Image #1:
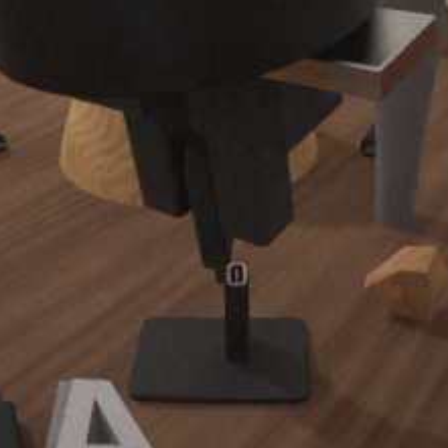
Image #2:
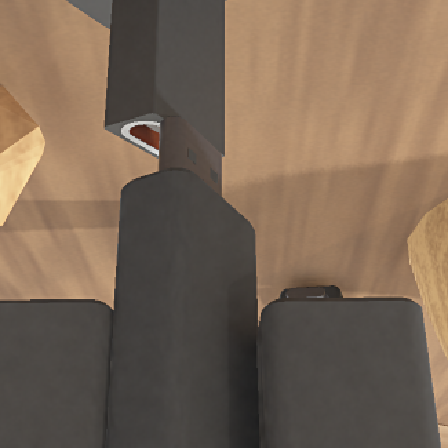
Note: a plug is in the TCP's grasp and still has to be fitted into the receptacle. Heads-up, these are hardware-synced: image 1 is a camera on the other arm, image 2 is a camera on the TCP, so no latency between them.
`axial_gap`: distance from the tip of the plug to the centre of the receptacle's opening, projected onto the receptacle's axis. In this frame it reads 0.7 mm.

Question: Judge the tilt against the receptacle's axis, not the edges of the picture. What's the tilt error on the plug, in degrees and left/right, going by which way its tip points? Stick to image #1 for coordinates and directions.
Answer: 6° right
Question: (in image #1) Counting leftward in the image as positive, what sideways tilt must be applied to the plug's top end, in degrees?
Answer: -6°
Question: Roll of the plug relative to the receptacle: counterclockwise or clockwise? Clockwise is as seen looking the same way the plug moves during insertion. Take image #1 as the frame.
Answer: Clockwise
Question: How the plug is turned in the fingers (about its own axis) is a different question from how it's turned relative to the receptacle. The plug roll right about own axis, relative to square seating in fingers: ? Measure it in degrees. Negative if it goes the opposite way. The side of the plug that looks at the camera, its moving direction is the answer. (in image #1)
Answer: 31
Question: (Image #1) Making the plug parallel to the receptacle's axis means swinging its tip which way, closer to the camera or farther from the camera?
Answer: Closer
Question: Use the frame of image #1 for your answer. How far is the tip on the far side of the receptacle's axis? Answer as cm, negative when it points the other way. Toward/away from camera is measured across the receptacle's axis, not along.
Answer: -0.1
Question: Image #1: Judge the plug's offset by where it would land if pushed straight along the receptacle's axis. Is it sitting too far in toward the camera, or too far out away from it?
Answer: Too far in toward the camera
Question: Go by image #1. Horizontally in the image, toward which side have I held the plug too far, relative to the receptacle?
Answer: The left.
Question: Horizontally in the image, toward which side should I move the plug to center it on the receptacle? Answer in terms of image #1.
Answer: The right.
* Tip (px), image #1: [222, 273]
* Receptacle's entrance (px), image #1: [236, 273]
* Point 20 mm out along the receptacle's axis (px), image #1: [235, 200]
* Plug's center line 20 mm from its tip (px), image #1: [211, 206]
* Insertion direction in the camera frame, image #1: [0.04, 0.94, 0.33]
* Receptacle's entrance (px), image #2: [166, 142]
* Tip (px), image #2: [191, 138]
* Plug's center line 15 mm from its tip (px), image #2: [189, 295]
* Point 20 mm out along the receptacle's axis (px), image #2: [158, 367]
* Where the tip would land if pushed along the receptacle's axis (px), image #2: [191, 131]
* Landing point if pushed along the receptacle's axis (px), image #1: [222, 275]
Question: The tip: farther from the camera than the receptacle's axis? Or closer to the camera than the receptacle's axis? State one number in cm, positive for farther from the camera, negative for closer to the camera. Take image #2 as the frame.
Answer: -0.3
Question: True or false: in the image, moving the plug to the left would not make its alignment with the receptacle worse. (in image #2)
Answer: True
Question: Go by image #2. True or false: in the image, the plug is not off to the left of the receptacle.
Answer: True
